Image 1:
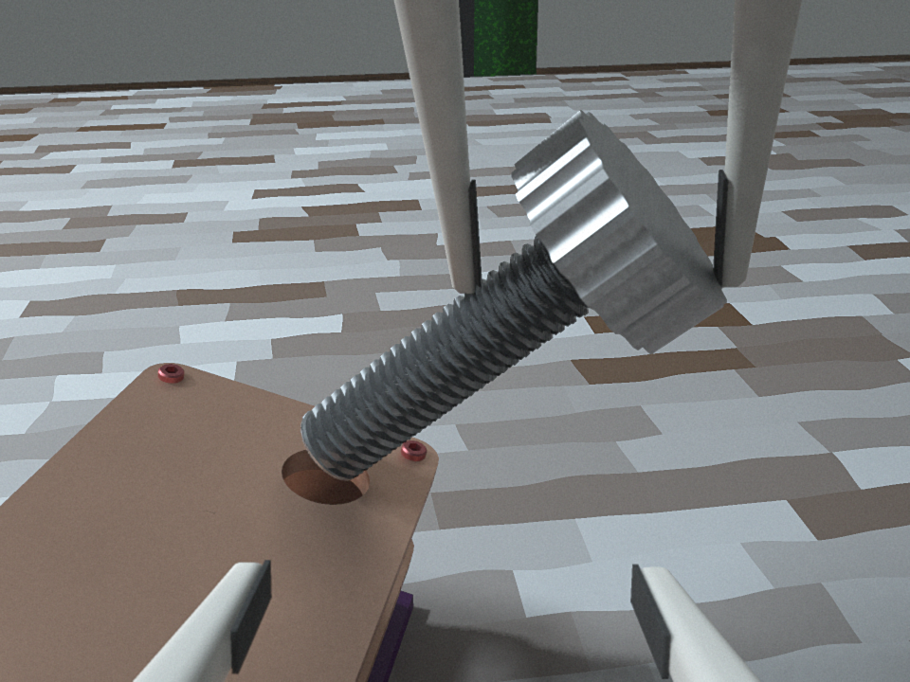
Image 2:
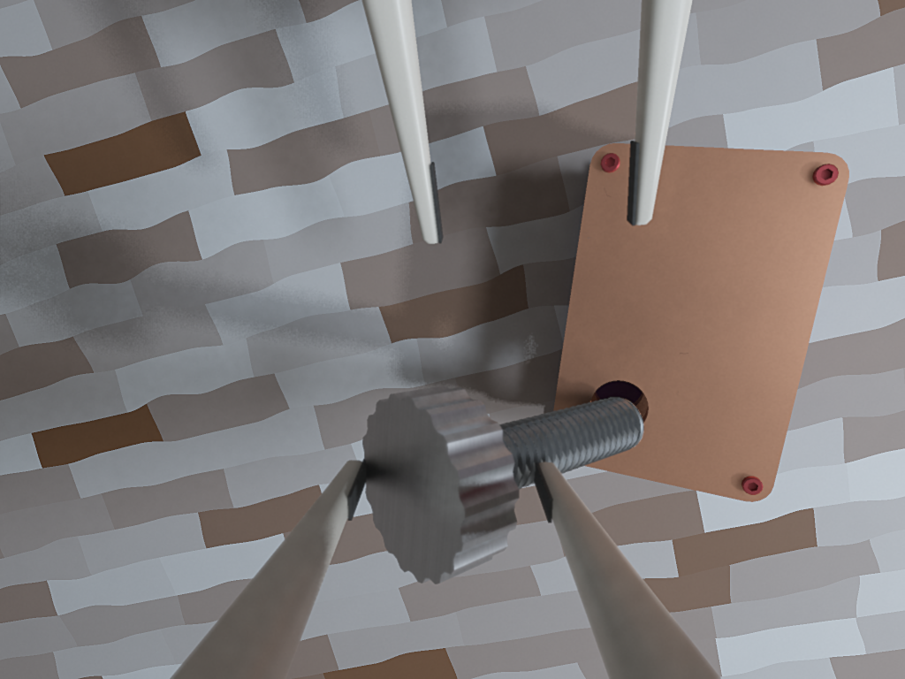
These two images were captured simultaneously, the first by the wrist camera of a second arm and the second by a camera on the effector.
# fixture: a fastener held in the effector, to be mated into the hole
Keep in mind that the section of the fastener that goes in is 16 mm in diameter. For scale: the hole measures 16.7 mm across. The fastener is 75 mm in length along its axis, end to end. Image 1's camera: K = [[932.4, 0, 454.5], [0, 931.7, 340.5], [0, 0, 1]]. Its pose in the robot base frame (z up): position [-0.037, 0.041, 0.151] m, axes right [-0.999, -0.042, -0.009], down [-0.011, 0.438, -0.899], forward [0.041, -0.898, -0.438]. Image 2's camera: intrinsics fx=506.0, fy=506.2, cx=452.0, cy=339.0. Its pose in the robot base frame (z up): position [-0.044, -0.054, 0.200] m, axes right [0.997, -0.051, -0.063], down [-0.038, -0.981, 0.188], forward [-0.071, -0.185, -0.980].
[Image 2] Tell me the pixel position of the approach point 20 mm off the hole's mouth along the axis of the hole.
x=619, y=428
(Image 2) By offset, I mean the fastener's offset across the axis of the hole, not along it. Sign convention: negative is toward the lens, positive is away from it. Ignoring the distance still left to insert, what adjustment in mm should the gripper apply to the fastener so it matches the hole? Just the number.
-3.6
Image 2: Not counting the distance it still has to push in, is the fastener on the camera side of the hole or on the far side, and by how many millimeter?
On the far side, 3.6 mm.
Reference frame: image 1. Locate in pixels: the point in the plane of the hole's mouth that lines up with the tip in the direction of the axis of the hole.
x=326, y=463
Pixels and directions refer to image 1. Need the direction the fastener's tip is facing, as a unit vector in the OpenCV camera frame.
[-0.74, 0.55, 0.39]
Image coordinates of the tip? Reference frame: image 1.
x=329, y=446
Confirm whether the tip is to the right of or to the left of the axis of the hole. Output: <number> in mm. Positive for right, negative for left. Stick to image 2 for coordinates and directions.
0.5
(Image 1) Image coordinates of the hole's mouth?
x=326, y=475
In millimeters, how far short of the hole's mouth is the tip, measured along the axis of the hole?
4.3 mm
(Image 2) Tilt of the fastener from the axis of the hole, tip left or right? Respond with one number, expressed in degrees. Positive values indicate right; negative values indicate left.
34
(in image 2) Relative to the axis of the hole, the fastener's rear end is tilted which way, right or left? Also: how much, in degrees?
left, 34 degrees
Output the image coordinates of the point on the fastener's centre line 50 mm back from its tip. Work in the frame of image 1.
x=532, y=296
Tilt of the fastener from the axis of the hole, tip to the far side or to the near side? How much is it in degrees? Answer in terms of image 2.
far side, 5 degrees
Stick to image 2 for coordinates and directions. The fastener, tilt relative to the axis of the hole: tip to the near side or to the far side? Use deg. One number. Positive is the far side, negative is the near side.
5
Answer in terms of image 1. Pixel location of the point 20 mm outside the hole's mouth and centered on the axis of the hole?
x=344, y=387
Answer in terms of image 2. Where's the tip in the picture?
x=621, y=423
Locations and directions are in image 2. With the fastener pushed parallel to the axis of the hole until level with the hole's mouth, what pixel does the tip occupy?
x=621, y=418
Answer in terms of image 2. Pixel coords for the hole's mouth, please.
x=619, y=407
